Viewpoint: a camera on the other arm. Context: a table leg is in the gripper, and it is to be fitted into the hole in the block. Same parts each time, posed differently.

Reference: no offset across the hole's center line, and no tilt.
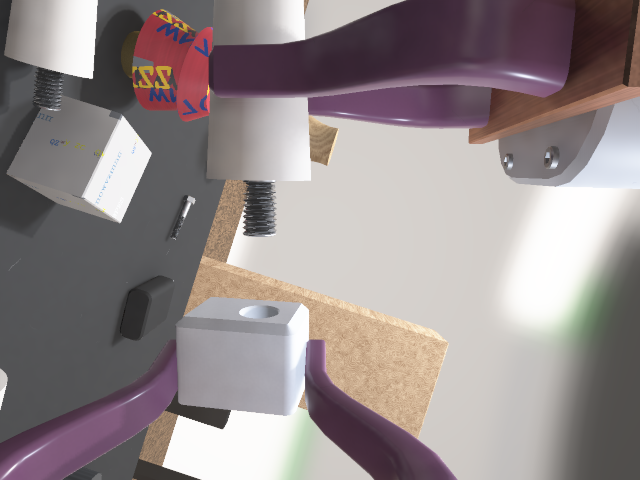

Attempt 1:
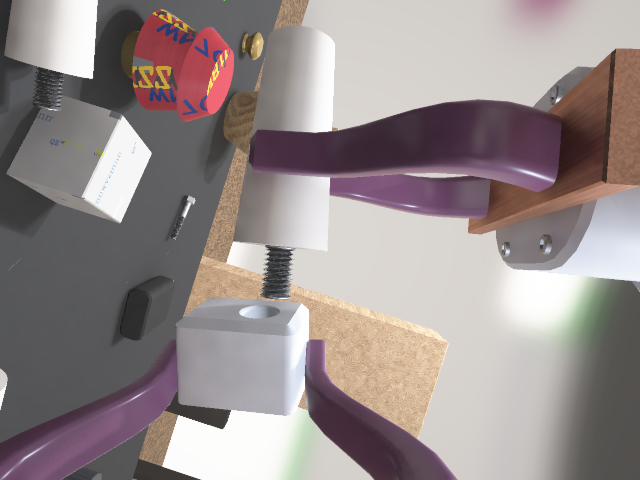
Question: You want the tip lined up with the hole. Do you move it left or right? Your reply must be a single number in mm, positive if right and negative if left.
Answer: -5

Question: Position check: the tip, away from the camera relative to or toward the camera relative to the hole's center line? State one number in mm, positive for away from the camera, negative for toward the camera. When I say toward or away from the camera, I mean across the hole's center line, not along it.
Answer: 5

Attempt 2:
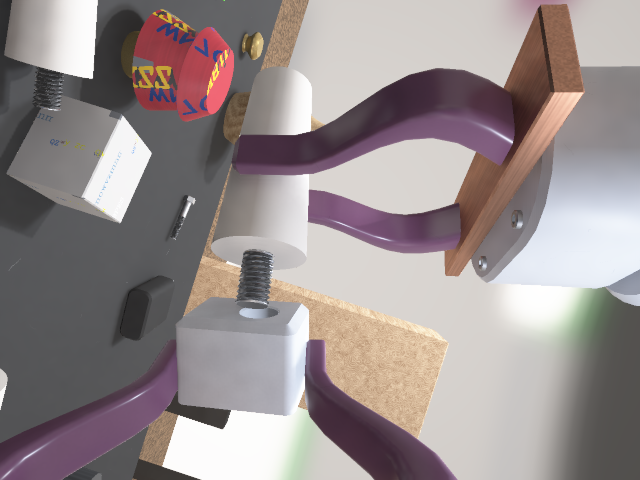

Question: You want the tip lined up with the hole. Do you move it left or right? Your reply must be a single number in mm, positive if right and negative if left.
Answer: 2

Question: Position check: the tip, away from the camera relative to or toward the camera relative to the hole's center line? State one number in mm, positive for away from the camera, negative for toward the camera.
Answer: -2

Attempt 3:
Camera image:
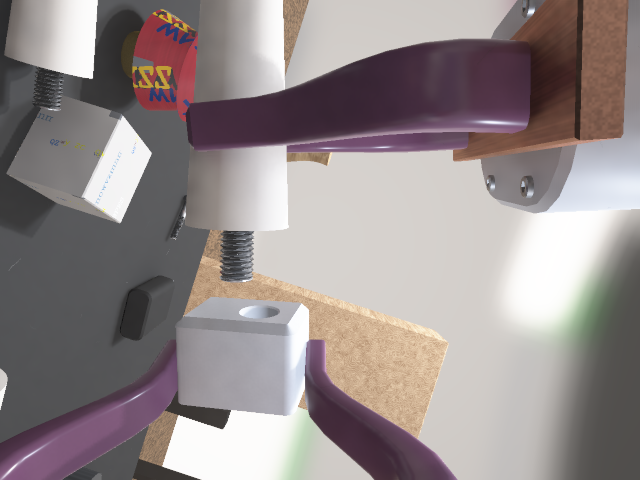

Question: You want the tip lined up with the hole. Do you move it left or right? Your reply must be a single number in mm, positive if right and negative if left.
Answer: 7

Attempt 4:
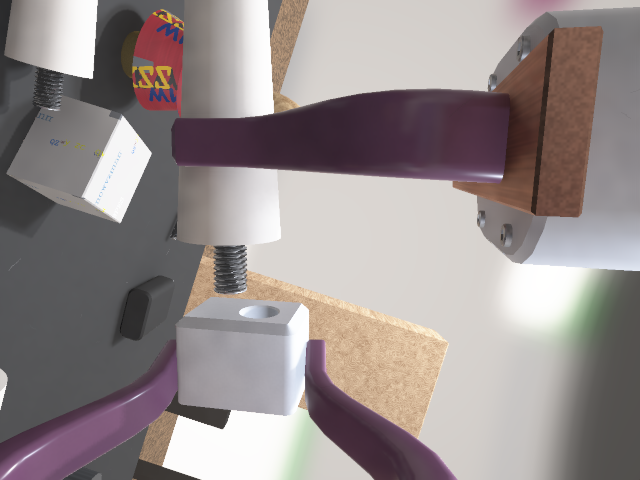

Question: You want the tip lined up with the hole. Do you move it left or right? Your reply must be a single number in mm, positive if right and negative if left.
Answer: 8

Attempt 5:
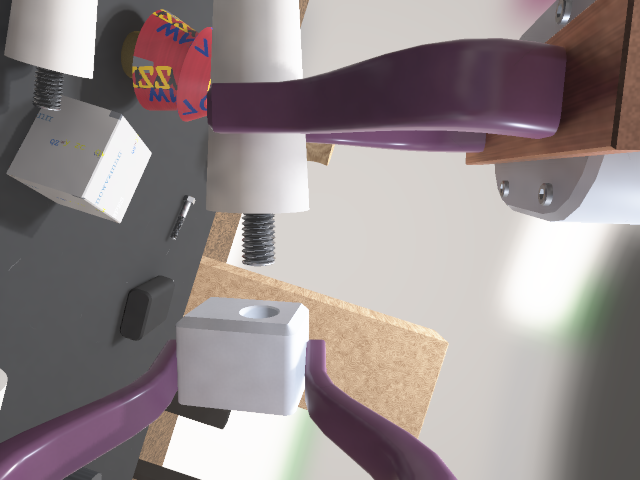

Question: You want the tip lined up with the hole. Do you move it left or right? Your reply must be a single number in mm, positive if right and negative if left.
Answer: 0

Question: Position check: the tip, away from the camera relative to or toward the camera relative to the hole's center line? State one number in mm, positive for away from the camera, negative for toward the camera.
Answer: 0

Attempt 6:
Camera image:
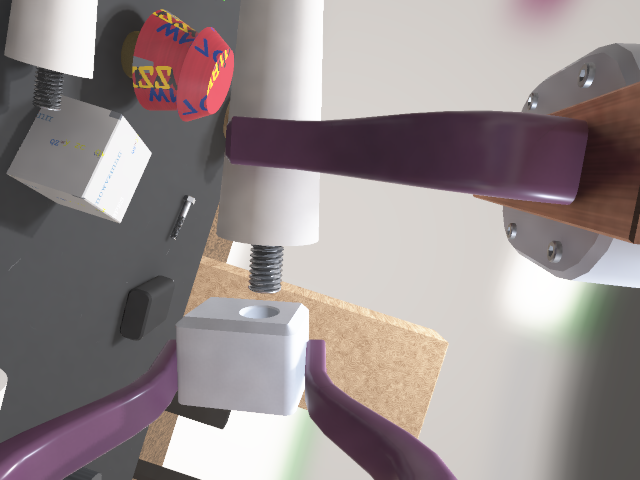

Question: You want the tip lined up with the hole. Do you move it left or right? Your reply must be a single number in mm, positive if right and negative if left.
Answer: -1

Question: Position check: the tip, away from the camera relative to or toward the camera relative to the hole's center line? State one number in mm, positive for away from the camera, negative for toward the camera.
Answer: 0

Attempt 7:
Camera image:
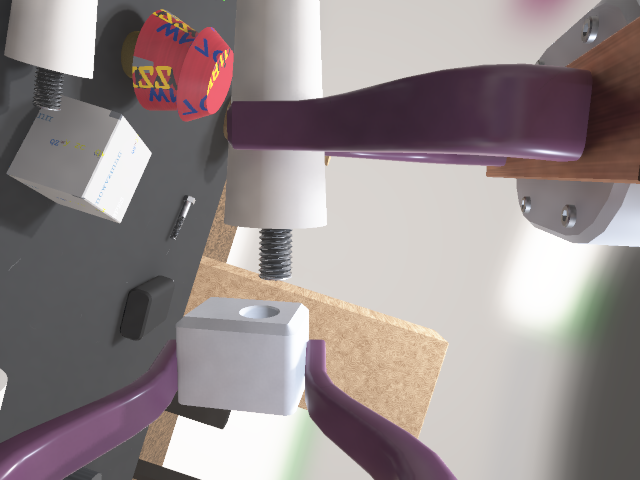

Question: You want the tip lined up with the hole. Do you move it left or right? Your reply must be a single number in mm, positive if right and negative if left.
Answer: -5

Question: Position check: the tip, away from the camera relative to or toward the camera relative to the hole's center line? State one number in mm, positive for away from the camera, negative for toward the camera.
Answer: -1
